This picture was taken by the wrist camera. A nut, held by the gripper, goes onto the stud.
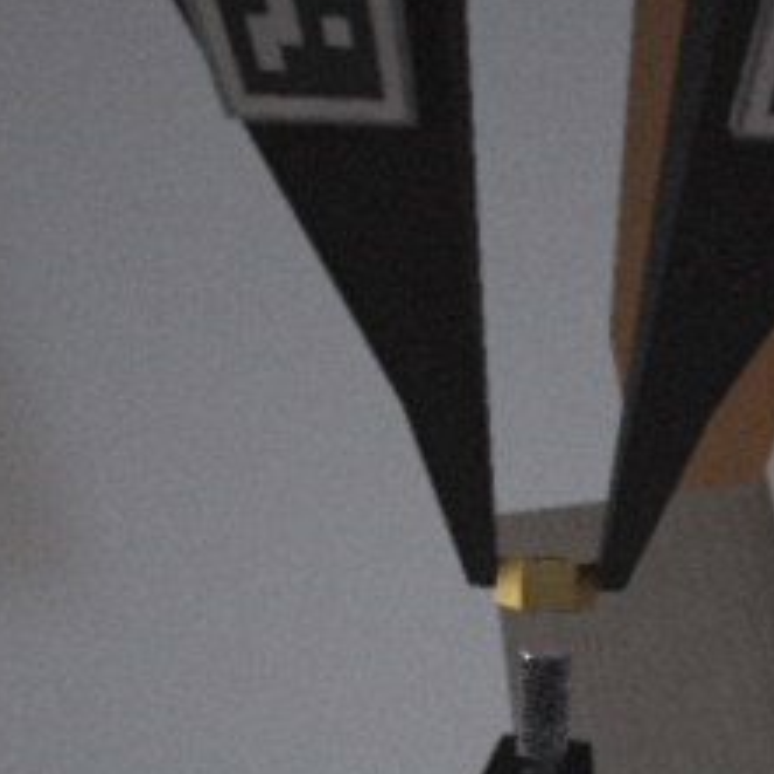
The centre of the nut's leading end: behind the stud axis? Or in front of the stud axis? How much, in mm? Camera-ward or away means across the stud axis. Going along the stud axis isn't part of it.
Hard to tell from this view: probably between 9.0 mm in front and 7.0 mm behind. A closer look or another angle would help.
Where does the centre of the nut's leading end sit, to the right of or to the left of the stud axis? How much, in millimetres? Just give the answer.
0.3 mm left
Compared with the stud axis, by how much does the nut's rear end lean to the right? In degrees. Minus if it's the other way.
2
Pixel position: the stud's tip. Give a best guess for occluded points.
x=545, y=649
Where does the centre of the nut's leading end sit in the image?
x=545, y=606
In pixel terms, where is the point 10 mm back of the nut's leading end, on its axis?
x=548, y=559
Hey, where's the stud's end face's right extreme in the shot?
x=571, y=650
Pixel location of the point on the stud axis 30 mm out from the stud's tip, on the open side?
x=549, y=508
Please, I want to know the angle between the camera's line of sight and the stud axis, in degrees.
78
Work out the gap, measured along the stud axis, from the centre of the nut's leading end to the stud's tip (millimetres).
9.3
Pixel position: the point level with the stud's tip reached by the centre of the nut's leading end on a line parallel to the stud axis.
x=544, y=647
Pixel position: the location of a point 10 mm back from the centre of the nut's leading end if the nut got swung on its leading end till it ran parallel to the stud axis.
x=546, y=559
